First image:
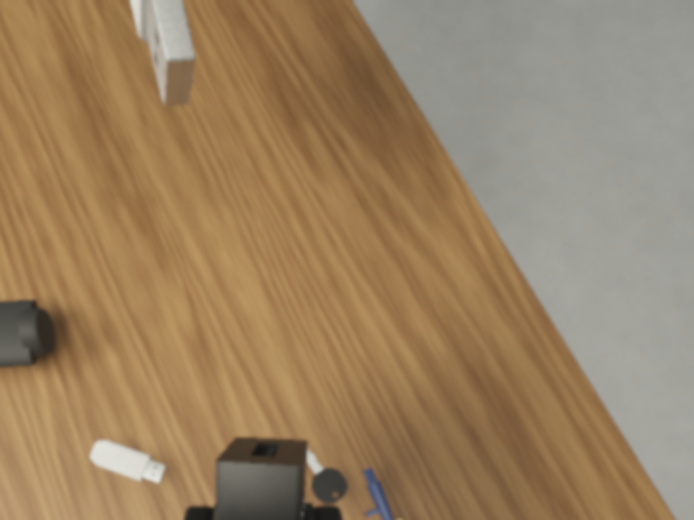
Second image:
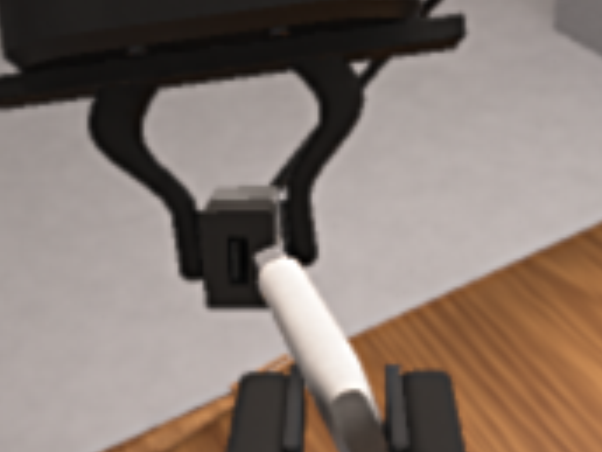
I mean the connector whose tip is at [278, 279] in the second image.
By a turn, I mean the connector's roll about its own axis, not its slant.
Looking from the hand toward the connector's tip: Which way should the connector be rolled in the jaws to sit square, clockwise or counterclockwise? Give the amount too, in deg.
clockwise, 20°
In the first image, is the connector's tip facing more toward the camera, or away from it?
toward
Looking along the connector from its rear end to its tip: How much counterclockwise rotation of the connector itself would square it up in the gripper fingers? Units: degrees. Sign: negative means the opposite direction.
-20
